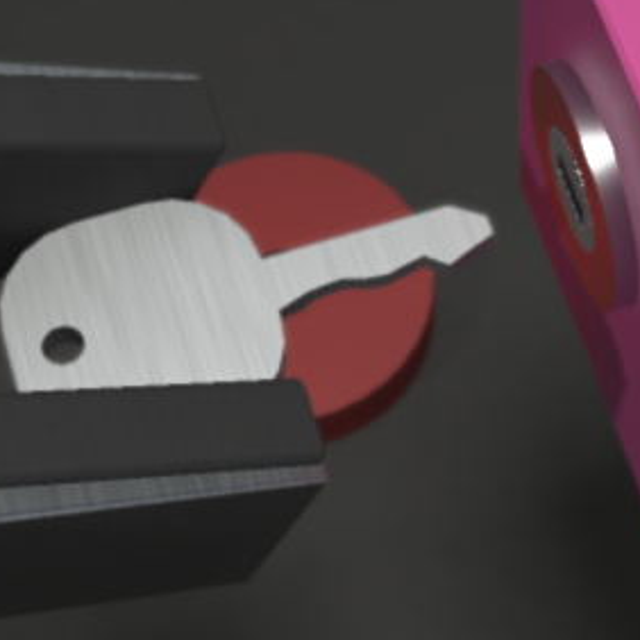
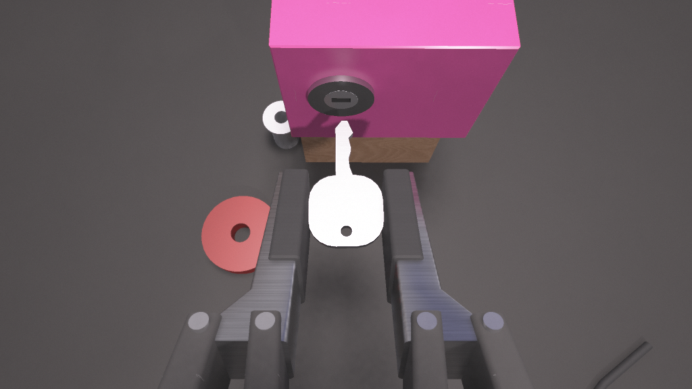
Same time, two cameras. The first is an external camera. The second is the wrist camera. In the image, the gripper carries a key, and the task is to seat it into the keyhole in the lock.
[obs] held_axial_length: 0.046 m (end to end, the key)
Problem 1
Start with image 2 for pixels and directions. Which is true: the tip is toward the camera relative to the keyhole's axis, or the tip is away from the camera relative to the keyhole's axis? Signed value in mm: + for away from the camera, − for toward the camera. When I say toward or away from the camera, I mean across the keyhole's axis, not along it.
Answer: 1
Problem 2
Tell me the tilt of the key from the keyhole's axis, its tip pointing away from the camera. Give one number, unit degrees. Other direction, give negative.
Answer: 2
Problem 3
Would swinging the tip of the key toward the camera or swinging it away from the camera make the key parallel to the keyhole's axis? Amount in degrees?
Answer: 2° toward
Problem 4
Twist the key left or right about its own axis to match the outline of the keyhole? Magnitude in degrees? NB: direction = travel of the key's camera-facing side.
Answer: 0°
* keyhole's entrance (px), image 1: x=571, y=189
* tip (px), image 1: x=489, y=230
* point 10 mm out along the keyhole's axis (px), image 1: x=470, y=219
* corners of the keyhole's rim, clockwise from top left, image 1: x=559, y=151, x=584, y=212, x=583, y=227, x=558, y=167
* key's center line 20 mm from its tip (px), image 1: x=285, y=289
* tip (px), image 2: x=344, y=122
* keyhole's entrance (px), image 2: x=341, y=100
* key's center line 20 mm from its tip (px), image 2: x=345, y=173
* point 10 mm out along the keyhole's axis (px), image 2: x=341, y=124
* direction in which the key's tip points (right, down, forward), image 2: [-0.02, -0.93, 0.36]
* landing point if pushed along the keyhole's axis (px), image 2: x=344, y=101
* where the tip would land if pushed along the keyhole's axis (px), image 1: x=575, y=205
